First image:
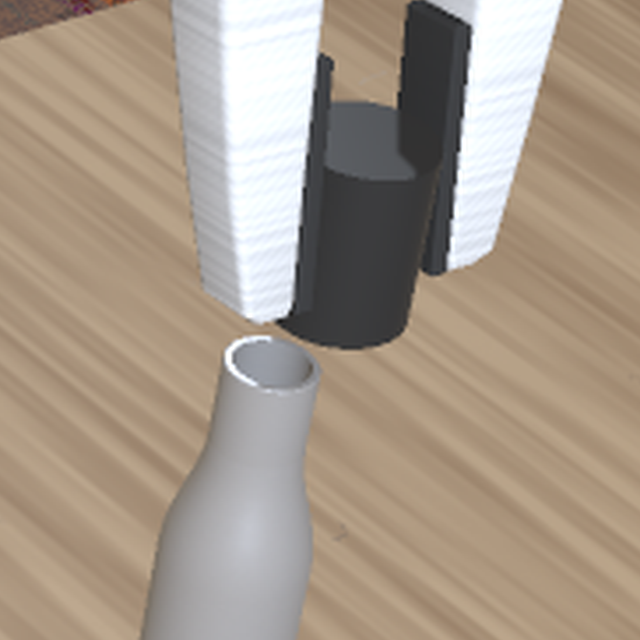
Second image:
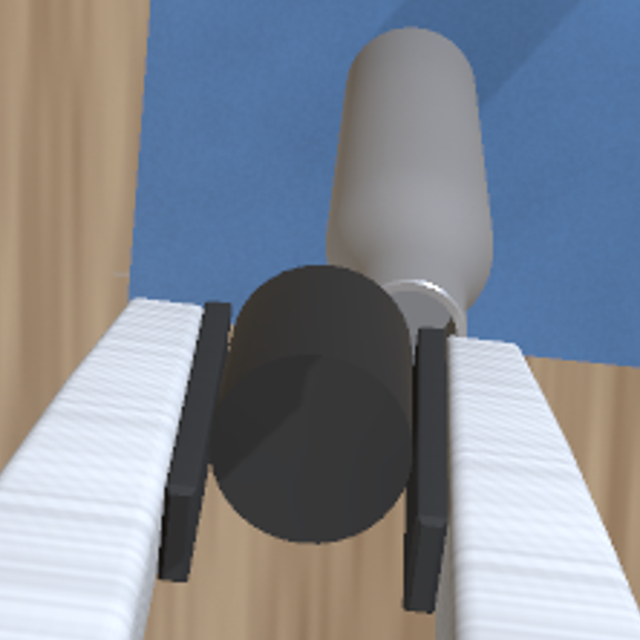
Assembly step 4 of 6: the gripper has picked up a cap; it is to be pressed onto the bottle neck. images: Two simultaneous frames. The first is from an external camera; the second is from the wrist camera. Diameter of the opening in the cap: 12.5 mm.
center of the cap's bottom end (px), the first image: (334, 309)
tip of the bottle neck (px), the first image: (272, 363)
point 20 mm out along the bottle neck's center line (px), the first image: (303, 205)
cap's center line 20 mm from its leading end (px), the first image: (365, 150)
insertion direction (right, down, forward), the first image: [-0.11, 0.82, 0.56]
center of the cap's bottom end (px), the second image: (321, 349)
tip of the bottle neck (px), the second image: (408, 336)
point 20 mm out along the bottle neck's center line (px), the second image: (407, 426)
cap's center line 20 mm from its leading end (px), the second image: (311, 443)
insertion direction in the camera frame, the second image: [0.06, -0.22, 0.97]
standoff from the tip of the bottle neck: 5 mm
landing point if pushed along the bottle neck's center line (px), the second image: (323, 329)
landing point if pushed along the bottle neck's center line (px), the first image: (326, 345)
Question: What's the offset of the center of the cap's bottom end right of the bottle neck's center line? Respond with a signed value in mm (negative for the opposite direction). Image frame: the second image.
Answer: -8
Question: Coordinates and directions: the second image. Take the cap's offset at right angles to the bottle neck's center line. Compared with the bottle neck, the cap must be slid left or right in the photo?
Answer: Right
